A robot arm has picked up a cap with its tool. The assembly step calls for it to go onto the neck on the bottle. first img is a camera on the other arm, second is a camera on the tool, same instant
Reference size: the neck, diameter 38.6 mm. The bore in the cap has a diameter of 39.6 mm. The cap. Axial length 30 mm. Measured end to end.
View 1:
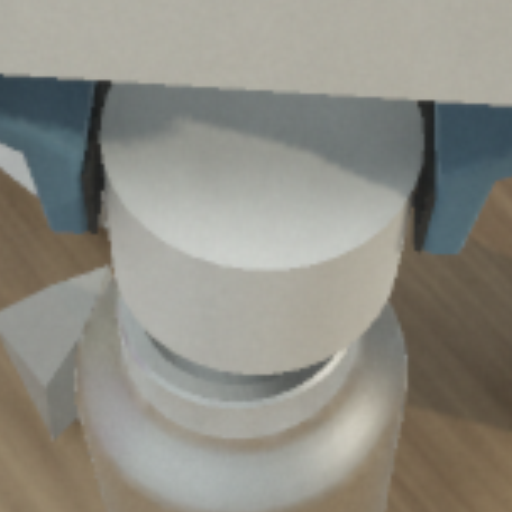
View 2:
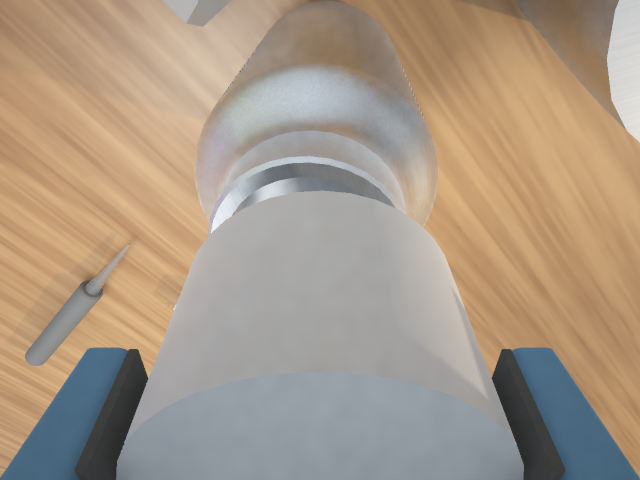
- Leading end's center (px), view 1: (256,244)
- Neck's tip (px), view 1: (239,292)
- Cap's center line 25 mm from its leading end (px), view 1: (262,150)
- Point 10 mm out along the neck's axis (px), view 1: (237,260)
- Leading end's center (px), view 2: (320,304)
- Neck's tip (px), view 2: (308,252)
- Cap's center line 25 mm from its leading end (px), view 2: (320,454)
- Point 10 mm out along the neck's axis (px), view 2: (304,287)
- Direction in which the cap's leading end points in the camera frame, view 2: [0.00, -0.58, 0.82]
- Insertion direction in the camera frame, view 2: [0.04, -0.58, 0.82]
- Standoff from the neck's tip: 14 mm
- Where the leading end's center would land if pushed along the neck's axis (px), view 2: (323,251)
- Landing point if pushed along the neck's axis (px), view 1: (256,291)
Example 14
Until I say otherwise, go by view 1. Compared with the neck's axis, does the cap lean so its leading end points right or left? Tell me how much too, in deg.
Left, 2°
